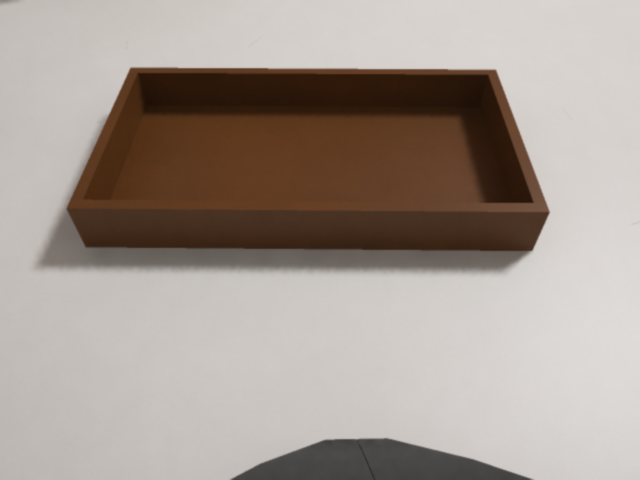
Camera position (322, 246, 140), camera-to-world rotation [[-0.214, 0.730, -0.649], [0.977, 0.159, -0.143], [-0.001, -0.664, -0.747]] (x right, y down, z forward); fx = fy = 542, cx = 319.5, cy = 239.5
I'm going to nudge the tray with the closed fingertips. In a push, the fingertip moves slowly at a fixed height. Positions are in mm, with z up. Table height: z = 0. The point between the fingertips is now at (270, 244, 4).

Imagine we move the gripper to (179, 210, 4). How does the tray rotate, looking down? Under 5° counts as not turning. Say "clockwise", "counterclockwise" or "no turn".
no turn

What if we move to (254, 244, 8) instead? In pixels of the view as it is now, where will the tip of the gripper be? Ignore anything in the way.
(367, 381)
